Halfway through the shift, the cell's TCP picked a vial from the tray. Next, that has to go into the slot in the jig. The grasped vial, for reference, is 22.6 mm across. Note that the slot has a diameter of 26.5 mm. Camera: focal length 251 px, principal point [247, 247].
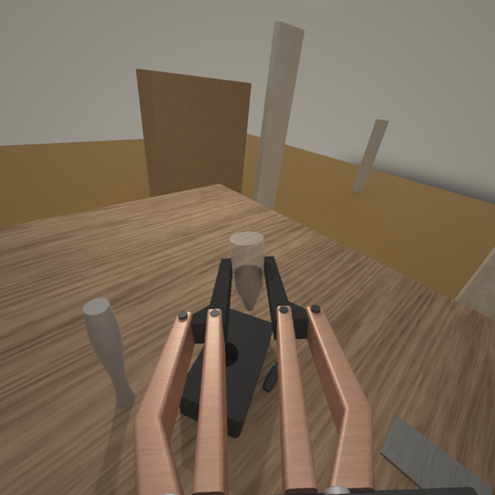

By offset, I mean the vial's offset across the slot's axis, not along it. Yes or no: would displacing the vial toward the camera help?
No

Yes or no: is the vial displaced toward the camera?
Yes

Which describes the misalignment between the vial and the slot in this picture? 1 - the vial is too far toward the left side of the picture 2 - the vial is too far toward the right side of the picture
2

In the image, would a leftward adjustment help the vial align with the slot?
Yes

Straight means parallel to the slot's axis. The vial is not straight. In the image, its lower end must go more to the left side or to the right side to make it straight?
left

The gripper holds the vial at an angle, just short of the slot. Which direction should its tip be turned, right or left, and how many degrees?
Left, 9.0 degrees

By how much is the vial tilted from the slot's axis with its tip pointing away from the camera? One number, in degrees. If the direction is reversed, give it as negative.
-7.1
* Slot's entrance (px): [224, 353]
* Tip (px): [250, 309]
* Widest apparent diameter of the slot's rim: 28 px
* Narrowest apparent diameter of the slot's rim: 25 px
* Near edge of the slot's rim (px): [222, 366]
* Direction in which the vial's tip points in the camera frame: [0.05, 0.90, 0.43]
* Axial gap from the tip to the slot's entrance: 74 mm
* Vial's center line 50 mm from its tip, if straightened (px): [258, 255]
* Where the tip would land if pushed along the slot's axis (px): [241, 366]
